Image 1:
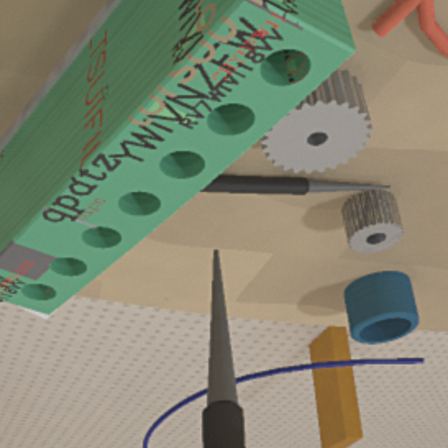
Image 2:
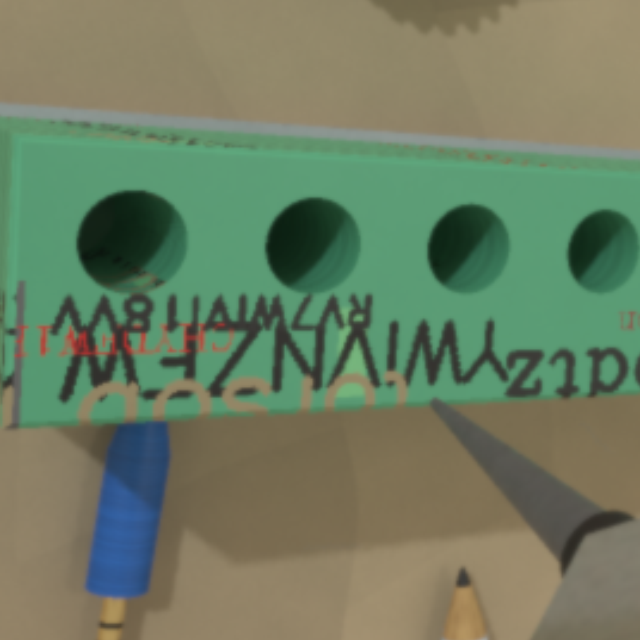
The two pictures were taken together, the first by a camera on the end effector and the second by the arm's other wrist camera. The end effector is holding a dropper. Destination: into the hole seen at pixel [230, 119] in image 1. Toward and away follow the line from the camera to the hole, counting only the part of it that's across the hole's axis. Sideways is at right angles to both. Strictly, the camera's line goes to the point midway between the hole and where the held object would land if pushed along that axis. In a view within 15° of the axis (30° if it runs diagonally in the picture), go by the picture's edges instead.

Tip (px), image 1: (215, 250)
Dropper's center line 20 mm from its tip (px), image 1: (219, 329)
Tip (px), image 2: (434, 403)
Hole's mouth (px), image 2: (314, 245)
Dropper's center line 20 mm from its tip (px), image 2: (512, 472)
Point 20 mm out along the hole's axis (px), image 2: (375, 267)
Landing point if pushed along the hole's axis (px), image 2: (285, 326)
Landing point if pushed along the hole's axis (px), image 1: (204, 98)
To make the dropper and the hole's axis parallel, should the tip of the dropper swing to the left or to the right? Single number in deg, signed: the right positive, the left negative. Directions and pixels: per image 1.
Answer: -1
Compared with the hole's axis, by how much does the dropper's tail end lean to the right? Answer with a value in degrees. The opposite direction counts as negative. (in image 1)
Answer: -1
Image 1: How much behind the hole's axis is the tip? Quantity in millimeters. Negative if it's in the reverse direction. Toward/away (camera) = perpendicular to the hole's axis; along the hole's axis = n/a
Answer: -9
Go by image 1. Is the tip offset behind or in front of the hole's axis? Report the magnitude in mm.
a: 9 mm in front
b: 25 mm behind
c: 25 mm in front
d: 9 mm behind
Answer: a
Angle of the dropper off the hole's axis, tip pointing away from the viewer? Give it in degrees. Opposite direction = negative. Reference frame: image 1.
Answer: 7
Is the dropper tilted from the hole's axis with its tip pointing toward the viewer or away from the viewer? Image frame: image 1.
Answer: Away
